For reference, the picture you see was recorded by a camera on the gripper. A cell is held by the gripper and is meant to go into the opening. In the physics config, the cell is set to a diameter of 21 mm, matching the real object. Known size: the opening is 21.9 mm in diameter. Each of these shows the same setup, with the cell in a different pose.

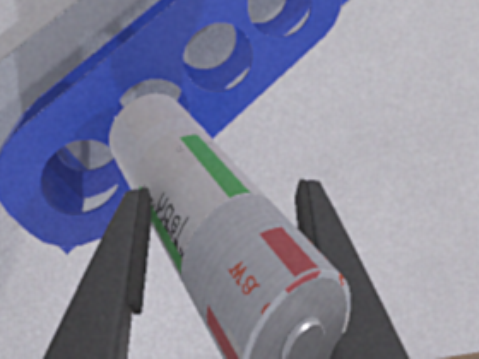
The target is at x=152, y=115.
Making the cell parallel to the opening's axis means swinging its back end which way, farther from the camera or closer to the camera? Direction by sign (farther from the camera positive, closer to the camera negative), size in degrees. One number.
-8
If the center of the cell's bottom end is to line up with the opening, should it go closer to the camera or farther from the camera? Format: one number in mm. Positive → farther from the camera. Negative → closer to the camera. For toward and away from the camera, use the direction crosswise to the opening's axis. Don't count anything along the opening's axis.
0

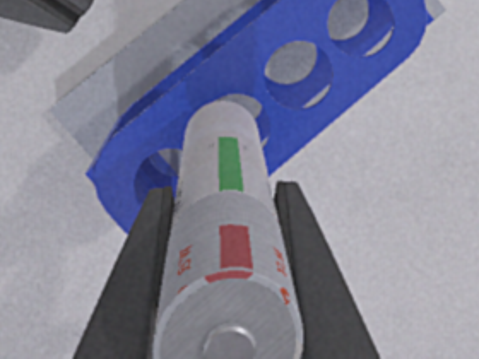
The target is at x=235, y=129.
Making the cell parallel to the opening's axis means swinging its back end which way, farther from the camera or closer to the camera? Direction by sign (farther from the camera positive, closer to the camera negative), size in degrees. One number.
0
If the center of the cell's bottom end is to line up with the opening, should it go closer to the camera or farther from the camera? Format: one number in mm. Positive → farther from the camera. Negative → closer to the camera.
2

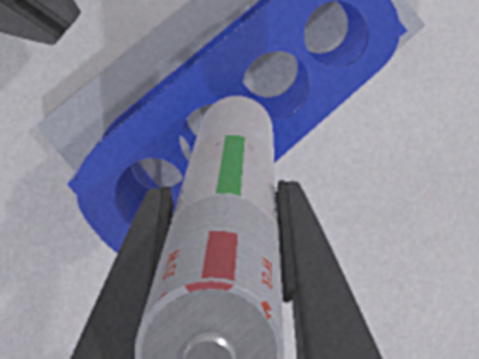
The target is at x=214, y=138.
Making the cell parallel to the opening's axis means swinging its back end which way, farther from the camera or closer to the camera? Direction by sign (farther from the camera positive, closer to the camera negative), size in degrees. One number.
-5
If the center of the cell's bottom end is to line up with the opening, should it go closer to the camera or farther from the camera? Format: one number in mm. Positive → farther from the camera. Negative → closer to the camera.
6

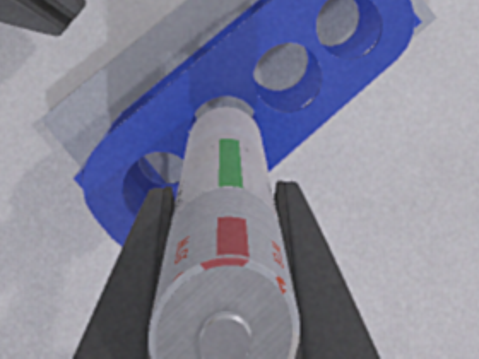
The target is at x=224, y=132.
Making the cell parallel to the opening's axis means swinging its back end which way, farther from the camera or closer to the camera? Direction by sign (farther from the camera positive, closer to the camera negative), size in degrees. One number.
0
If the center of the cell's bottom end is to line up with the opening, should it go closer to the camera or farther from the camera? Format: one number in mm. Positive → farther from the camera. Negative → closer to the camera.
0

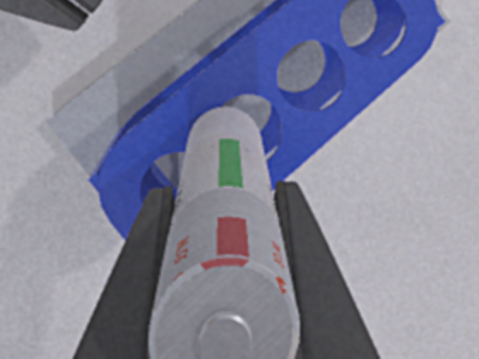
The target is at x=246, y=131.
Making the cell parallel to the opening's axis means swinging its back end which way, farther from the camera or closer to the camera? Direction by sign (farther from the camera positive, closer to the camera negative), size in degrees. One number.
-1
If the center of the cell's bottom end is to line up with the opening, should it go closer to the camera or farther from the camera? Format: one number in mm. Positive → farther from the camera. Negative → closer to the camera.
-1

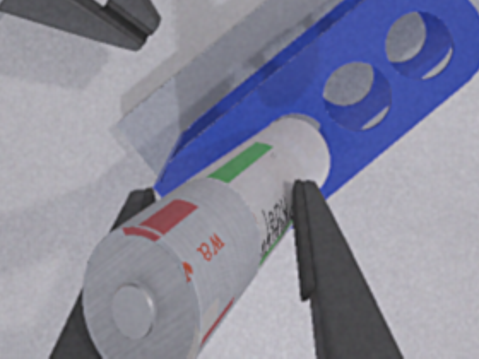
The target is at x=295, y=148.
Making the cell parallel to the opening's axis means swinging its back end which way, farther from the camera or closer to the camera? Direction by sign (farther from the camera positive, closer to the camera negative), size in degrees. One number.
8
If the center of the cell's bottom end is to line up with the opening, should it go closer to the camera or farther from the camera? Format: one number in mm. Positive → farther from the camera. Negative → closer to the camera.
4

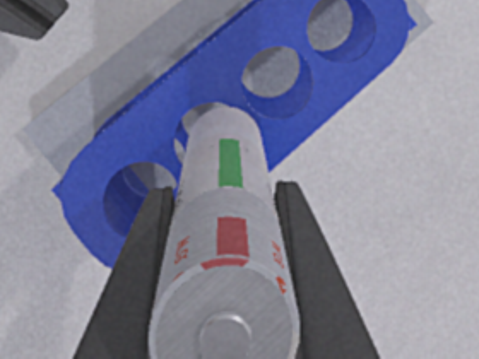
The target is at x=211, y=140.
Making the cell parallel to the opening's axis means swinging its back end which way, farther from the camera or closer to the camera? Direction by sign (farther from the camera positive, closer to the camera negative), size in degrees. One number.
-2

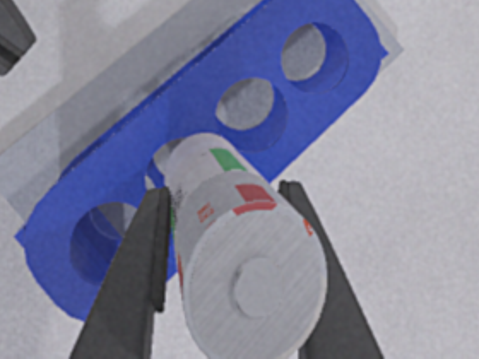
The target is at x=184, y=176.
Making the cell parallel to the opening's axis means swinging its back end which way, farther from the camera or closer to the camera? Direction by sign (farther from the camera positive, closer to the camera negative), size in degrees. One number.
7
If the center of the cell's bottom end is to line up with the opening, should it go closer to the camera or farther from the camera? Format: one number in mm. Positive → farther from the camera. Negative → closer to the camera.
2
